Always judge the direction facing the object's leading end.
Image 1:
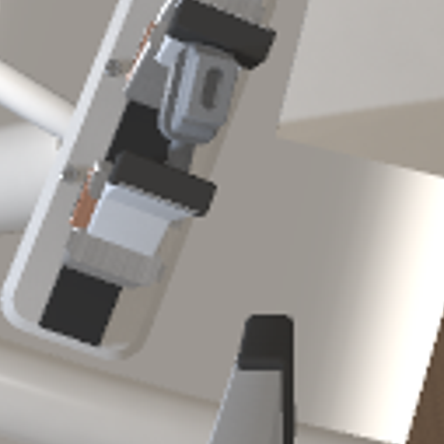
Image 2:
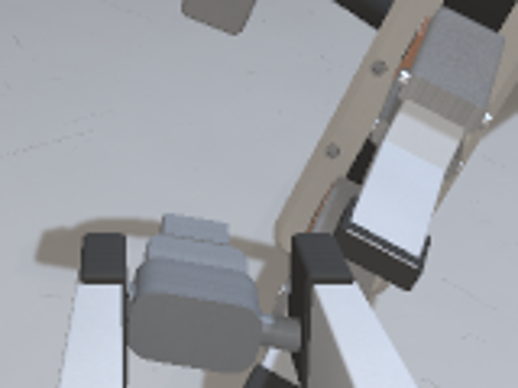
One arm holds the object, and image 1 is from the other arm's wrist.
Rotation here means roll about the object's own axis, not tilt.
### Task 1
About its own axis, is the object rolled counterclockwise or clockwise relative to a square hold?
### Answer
counterclockwise
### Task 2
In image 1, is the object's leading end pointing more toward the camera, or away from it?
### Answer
toward
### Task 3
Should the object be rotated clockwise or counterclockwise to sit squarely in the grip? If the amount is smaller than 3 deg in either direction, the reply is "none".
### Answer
clockwise
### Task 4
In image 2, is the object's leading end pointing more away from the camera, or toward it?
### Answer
away
